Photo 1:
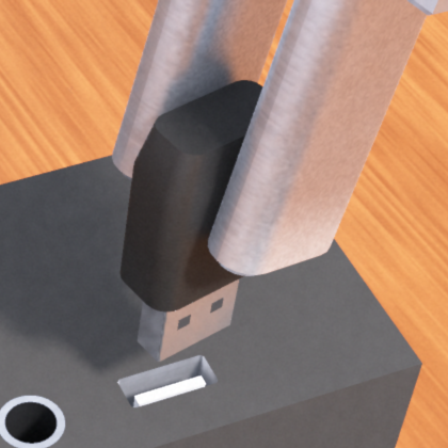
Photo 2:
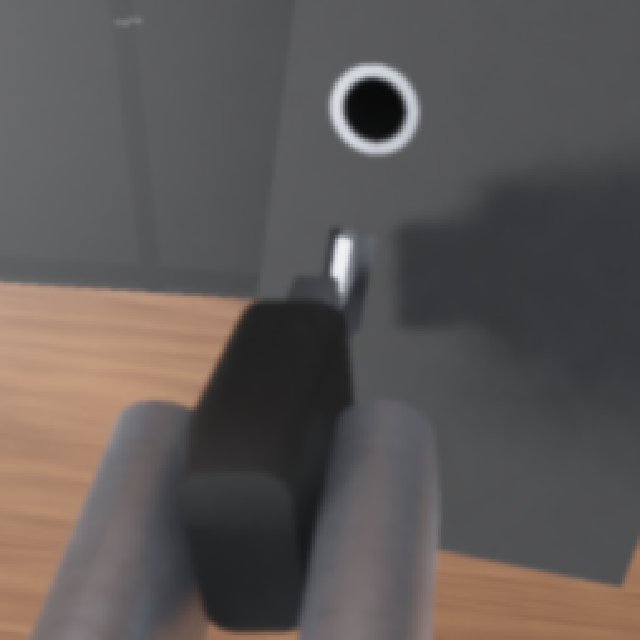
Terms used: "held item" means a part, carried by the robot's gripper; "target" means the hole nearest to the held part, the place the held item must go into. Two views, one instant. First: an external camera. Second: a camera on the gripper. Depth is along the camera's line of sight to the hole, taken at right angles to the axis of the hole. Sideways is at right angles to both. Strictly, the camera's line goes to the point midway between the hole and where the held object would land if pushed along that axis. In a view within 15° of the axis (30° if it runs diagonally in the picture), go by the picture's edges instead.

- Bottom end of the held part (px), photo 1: (183, 333)
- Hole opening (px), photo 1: (167, 381)
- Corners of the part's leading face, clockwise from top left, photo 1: (135, 341), (208, 304), (231, 325), (158, 363)
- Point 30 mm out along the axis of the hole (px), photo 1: (191, 222)
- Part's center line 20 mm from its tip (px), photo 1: (203, 219)
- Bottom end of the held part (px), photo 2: (322, 329)
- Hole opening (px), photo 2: (344, 284)
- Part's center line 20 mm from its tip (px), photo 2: (286, 436)
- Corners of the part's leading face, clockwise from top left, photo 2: (294, 275), (339, 275), (349, 380), (306, 380)
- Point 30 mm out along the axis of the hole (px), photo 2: (286, 420)
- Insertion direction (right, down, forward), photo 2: [0.02, -0.49, 0.87]
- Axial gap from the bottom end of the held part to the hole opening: 9.8 mm
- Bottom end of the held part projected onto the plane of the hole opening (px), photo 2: (338, 291)
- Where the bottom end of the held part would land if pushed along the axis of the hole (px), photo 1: (176, 381)
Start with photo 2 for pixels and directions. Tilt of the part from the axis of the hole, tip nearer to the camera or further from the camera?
Nearer
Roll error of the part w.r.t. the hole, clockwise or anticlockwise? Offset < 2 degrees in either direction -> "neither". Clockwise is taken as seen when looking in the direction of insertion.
Anticlockwise
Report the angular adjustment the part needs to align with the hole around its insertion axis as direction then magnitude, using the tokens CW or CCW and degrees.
CW 14
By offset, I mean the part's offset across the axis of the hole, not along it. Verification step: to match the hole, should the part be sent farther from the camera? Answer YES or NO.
NO
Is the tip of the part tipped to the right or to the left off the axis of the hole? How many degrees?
2 degrees left
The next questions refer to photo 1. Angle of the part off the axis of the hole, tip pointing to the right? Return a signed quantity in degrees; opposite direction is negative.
-1
